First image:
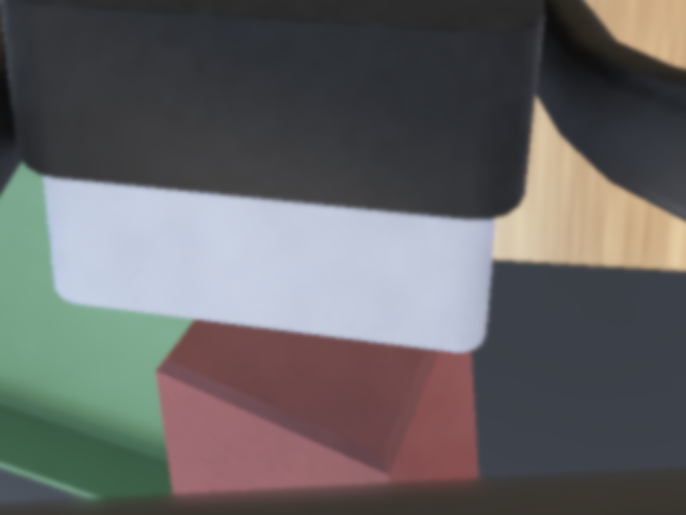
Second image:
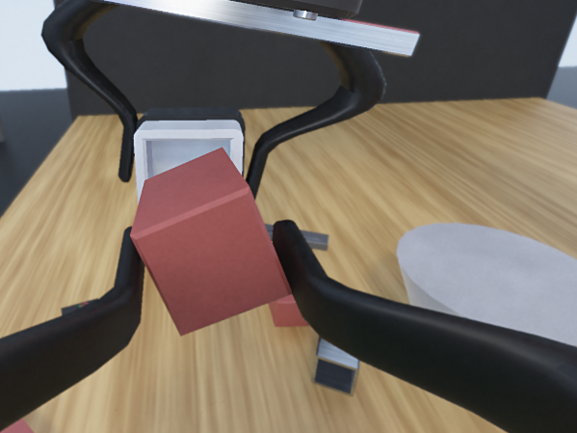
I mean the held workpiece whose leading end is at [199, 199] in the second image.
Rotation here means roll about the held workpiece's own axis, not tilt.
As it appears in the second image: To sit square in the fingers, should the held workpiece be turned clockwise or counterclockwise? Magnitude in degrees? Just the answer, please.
clockwise, 21.4 deg

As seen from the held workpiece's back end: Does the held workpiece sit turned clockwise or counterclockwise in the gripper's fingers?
counterclockwise
